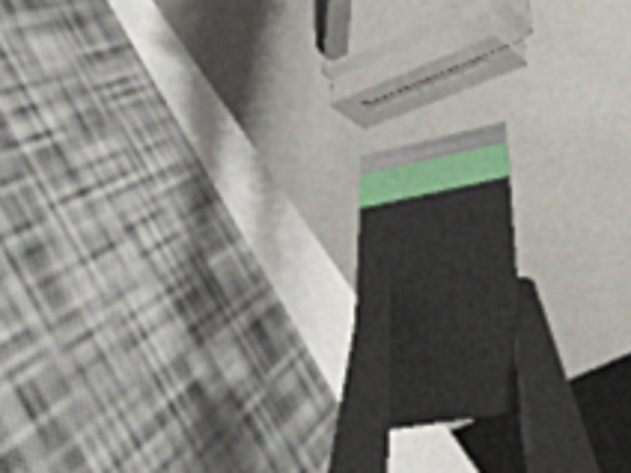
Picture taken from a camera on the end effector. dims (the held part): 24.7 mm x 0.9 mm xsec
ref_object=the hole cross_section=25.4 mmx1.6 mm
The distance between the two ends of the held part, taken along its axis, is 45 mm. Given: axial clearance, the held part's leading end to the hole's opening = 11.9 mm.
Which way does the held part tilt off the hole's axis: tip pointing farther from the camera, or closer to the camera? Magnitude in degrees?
farther, 4.1°
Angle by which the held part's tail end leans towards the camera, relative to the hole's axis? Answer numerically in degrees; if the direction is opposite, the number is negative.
4.1
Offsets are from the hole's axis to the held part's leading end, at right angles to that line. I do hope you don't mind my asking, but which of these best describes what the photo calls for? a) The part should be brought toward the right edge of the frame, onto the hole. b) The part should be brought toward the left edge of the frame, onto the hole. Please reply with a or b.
b
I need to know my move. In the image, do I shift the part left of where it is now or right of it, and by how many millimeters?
Left of it, 1.0 mm
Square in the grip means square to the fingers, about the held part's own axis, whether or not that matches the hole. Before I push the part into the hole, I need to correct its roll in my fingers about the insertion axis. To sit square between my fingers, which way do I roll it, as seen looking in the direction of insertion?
Clockwise
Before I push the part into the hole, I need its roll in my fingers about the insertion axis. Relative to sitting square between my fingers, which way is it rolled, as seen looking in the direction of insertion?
Counterclockwise
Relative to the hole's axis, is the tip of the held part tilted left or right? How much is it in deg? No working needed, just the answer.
right, 0.2°
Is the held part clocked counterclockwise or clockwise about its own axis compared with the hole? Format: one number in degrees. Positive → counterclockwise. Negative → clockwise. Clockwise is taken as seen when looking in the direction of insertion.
-13.8
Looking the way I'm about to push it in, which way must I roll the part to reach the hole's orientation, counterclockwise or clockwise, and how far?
Counterclockwise, 13.8°.
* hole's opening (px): (425, 85)
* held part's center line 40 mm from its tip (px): (435, 385)
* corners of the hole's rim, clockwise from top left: (362, 107), (486, 57), (491, 61), (368, 111)
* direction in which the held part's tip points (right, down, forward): [0.01, -0.76, 0.65]
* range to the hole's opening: 17.0 cm
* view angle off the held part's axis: 54.7°
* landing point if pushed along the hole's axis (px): (431, 79)
